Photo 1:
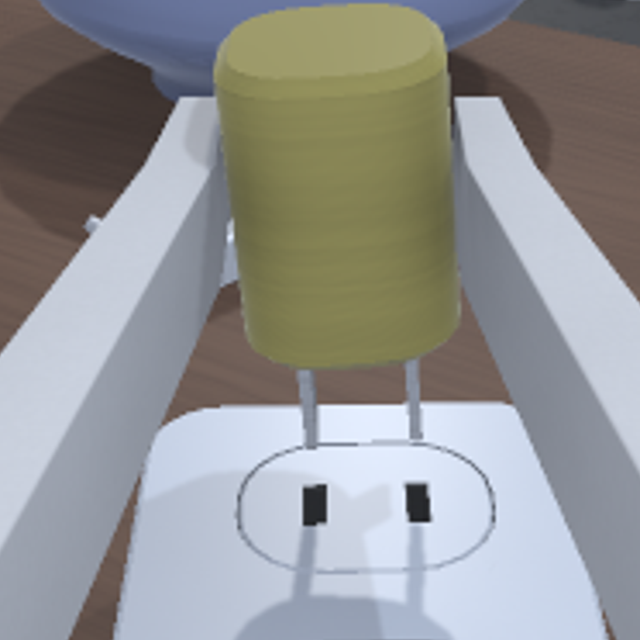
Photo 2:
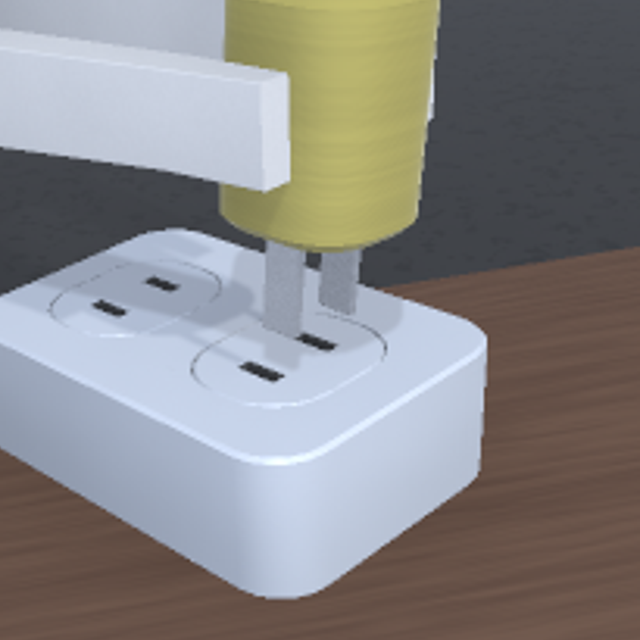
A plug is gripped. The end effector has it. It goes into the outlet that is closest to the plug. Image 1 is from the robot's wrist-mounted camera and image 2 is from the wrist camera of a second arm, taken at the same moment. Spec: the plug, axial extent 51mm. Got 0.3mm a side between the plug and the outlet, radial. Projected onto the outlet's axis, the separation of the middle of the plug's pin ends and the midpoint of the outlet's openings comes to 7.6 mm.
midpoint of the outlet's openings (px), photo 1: (366, 503)
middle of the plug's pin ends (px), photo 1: (364, 432)
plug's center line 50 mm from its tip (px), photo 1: (330, 45)
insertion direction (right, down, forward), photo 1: [-0.03, 0.89, 0.46]
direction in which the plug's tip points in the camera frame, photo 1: [0.05, 0.90, 0.44]
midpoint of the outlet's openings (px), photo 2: (288, 356)
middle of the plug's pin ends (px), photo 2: (309, 321)
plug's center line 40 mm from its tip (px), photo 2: (326, 58)
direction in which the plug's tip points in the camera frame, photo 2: [0.02, 0.88, 0.48]
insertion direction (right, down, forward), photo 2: [0.10, 0.86, 0.50]
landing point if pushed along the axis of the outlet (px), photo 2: (310, 364)
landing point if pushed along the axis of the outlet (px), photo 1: (364, 482)

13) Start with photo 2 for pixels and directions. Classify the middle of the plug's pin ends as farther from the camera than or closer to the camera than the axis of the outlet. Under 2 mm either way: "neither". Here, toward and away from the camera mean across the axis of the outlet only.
closer

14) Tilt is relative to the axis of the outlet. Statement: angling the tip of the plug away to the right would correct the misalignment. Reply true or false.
true

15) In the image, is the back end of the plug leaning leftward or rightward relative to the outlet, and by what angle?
Rightward, 4°

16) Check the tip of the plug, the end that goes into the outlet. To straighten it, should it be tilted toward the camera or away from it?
Away from it

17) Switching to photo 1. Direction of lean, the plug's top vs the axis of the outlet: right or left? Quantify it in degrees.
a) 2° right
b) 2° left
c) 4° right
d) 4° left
d

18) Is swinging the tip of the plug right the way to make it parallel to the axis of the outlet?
no

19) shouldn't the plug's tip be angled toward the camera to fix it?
no

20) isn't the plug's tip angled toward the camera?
yes
